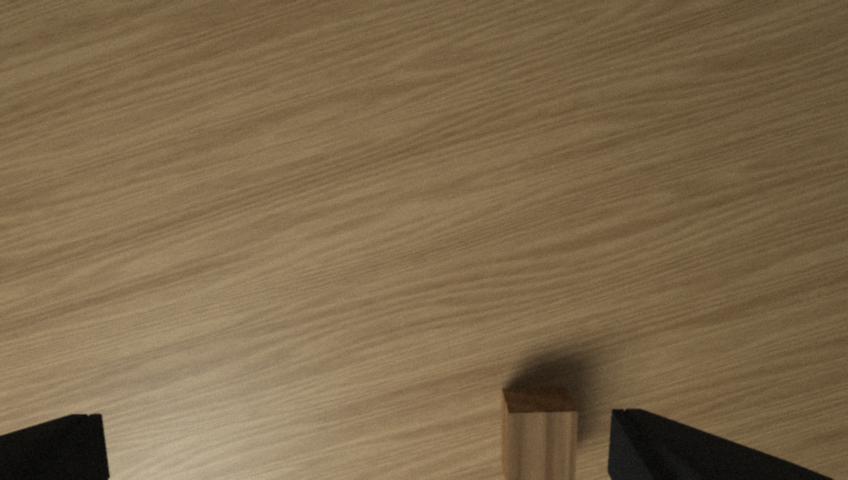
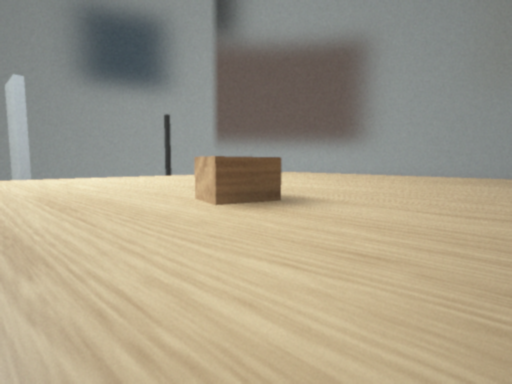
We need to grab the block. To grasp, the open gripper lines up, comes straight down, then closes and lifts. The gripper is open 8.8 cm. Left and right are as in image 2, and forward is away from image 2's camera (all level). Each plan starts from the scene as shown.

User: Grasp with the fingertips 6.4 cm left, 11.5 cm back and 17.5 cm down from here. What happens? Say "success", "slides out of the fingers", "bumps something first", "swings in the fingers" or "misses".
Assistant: success

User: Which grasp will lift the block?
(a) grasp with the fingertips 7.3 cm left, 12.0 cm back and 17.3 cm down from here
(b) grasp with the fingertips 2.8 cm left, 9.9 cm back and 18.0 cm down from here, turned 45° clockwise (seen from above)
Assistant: (a)

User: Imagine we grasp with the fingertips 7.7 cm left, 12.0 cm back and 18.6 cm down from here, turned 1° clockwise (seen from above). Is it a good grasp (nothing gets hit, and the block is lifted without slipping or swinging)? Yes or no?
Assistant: Yes

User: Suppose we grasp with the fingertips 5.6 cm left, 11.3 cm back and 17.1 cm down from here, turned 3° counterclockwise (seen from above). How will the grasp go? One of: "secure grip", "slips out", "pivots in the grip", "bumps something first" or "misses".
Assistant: secure grip

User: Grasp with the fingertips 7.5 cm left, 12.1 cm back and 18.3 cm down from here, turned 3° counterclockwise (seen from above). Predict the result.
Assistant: It's held firmly, and lifts cleanly.

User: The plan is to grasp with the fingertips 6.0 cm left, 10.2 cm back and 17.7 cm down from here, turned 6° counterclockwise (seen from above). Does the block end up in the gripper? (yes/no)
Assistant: yes
